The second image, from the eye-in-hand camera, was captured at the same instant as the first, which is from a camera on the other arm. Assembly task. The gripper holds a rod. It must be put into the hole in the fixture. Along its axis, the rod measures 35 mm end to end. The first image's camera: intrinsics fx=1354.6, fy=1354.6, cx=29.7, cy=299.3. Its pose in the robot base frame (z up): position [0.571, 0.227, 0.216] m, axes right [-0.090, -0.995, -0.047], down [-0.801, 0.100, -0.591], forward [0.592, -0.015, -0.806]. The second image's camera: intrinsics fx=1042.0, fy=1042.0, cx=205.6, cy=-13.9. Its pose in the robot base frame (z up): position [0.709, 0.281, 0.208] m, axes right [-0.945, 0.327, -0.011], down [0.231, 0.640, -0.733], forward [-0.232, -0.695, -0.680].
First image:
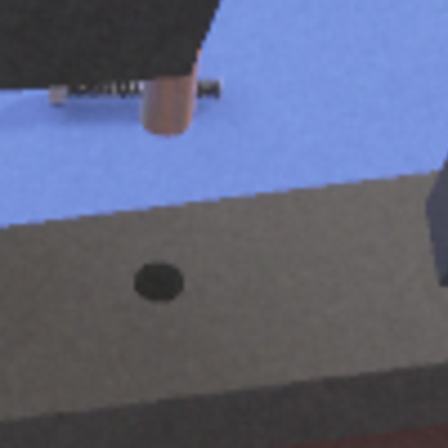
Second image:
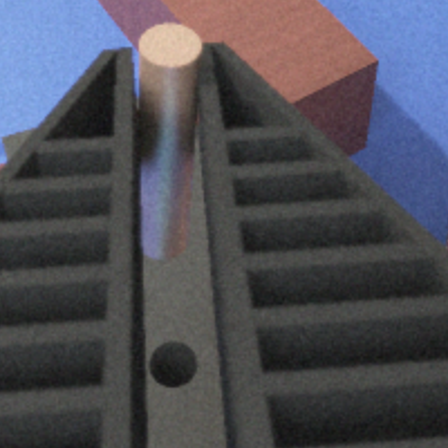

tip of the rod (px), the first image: (165, 116)
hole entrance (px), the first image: (158, 282)
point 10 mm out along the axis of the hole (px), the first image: (161, 239)
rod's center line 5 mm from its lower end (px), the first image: (168, 90)
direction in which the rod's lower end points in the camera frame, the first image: [0.02, 0.53, 0.85]
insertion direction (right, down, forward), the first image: [0.05, 0.59, 0.81]
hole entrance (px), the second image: (173, 364)
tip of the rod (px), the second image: (162, 237)
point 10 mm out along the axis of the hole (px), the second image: (171, 331)
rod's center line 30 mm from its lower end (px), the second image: (169, 76)
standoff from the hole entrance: 34.4 mm
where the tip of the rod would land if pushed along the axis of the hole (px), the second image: (171, 365)
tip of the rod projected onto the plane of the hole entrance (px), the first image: (157, 280)
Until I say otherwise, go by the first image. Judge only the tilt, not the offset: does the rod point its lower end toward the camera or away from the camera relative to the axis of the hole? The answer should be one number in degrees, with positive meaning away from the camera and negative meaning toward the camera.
4
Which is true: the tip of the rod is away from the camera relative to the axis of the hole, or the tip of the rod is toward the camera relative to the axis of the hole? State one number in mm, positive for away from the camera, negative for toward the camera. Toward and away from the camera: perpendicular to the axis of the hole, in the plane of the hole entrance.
0.3
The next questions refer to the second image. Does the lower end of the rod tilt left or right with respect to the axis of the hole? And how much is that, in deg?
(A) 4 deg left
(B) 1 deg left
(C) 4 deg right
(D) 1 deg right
A
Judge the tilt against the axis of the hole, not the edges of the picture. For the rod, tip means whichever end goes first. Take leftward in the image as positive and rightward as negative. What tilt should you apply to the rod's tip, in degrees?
-4°
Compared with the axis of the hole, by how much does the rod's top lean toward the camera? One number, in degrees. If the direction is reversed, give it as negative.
-2
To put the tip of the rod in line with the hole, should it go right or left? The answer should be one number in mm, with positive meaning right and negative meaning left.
0.3
